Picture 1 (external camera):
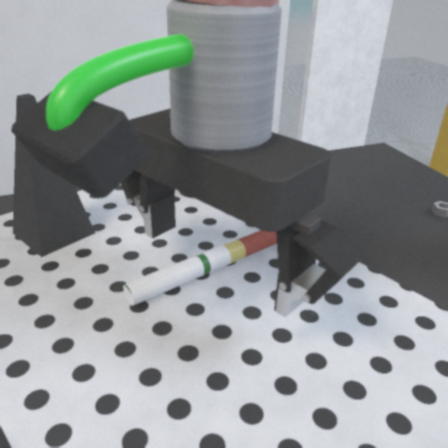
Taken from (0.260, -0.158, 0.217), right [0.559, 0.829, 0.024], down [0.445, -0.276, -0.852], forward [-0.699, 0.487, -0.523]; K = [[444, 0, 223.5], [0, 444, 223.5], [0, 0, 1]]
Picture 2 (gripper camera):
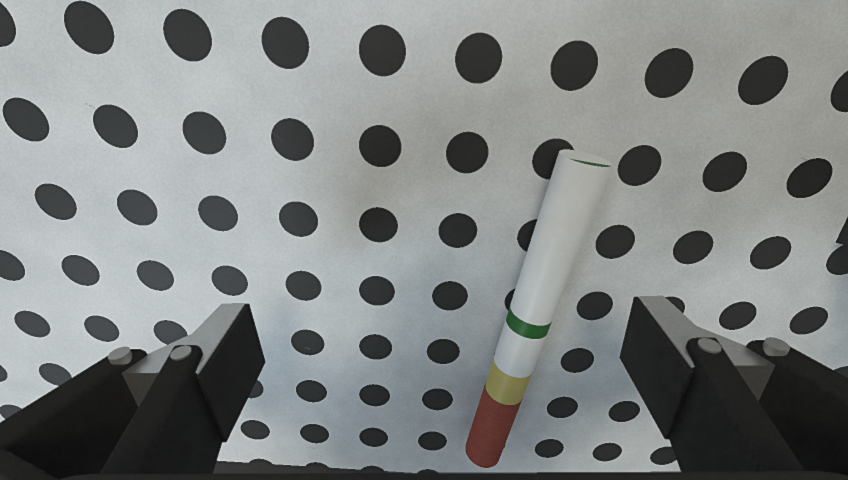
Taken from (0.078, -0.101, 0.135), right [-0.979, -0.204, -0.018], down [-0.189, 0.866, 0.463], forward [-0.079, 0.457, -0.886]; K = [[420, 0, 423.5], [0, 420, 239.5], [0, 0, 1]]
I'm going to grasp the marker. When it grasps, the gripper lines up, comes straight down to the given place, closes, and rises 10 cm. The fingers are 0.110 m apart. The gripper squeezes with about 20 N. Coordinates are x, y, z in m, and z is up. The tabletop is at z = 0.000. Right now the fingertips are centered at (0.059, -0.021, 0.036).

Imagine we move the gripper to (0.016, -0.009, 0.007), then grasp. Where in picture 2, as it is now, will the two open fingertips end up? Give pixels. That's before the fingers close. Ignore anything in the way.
(395, 328) and (687, 323)

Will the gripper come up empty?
No.

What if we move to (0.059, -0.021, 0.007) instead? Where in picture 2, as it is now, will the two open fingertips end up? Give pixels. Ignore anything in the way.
(287, 281) and (592, 275)

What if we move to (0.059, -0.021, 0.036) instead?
(258, 333) and (625, 328)
